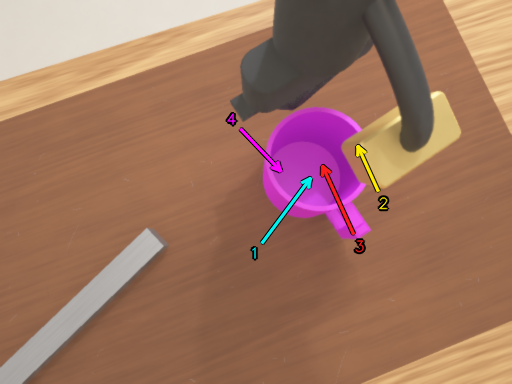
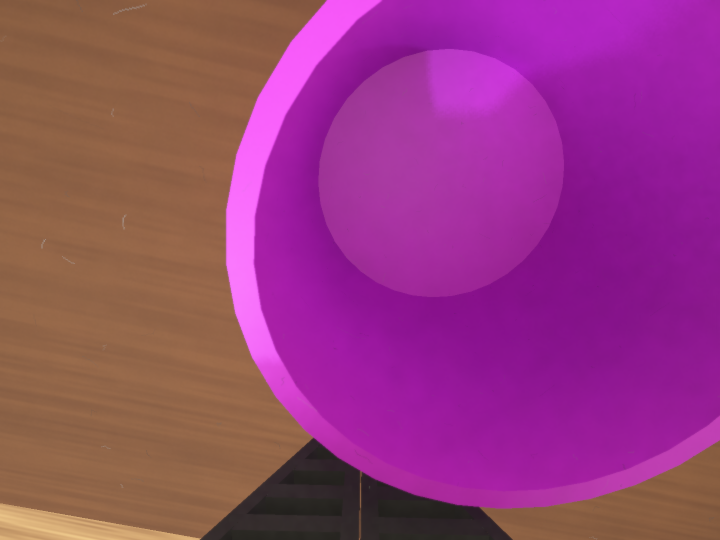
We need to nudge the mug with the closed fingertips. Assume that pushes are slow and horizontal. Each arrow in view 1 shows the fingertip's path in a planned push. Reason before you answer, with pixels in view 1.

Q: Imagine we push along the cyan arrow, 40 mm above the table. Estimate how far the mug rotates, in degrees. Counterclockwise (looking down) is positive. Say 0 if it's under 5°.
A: Center of mass: (312, 176)
Path: (262, 242) to (310, 178)
The line of the push goes through the center of mass.
That leaves almost no lever to turn it.
Answer: 0
